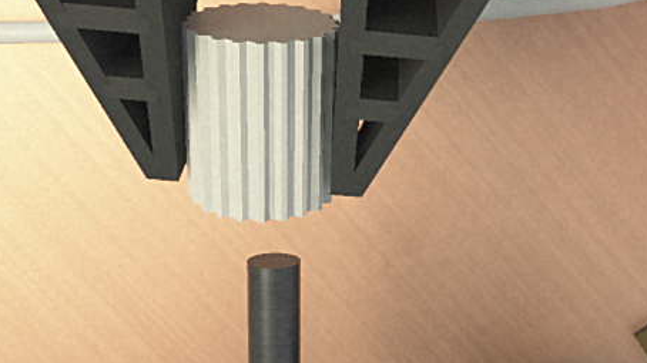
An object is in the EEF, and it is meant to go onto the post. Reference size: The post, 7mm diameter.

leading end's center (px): (263, 189)
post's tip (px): (273, 260)
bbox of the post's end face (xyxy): [246, 252, 300, 268]
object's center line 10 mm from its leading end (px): (262, 108)
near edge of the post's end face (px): (274, 268)
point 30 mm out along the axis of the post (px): (272, 29)
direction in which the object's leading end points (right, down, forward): [-0.05, 0.92, 0.39]
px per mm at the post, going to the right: 7.7
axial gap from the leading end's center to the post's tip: 12.4 mm
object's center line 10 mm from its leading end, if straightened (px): (262, 103)
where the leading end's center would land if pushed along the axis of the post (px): (263, 291)
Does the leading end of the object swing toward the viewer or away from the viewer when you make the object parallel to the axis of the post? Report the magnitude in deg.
toward, 12 degrees
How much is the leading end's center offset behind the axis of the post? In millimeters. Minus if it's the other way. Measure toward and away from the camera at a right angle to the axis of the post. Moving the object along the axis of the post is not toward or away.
-12.3
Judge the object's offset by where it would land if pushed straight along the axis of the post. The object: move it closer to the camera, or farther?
Farther
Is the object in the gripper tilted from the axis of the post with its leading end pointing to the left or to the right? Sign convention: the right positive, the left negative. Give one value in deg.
0
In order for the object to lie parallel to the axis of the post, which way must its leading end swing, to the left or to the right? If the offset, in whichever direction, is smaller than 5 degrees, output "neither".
neither
